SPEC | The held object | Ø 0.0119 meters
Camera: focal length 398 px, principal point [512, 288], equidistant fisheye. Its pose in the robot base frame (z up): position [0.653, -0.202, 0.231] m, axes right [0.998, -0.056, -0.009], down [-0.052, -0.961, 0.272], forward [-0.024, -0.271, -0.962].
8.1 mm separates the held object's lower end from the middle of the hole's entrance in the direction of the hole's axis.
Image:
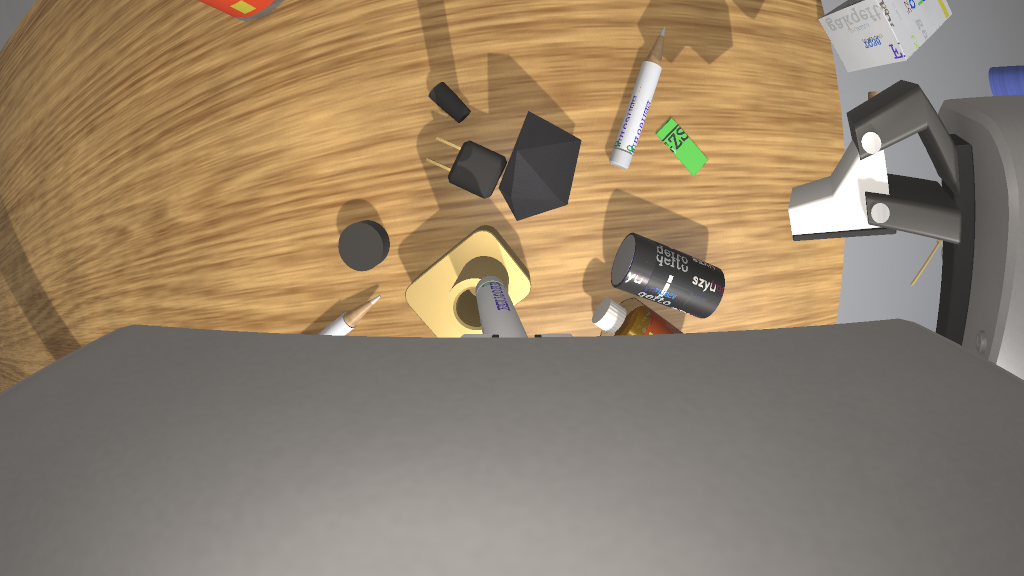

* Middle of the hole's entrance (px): [475, 308]
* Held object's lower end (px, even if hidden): [490, 289]
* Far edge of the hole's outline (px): [471, 327]
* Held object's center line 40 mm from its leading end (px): [501, 325]
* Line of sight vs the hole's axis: 20°
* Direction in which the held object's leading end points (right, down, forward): [-0.13, -0.27, 0.95]
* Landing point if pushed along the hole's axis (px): [491, 284]
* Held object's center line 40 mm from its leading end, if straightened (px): [482, 326]
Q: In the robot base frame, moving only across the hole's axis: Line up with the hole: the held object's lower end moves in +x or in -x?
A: -x
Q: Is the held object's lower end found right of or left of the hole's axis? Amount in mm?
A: Right, 3.8 mm
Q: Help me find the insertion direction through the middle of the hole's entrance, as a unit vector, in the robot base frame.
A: [0.00, 0.00, -1.00]
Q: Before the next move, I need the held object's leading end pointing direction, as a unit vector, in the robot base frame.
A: [-0.14, 0.00, -0.99]
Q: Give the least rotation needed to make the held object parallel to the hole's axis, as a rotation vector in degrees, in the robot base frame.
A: [0, -8, 0]
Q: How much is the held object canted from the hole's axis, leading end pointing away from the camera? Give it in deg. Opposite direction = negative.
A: 2
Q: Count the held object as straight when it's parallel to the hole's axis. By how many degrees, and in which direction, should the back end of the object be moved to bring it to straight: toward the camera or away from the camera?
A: 2°, away from the camera
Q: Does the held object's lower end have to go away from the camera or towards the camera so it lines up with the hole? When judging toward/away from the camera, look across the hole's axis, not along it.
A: Away
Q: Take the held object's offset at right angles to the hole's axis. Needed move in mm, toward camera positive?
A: -12.0 mm
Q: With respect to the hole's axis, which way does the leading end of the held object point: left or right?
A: Left
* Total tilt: 8°
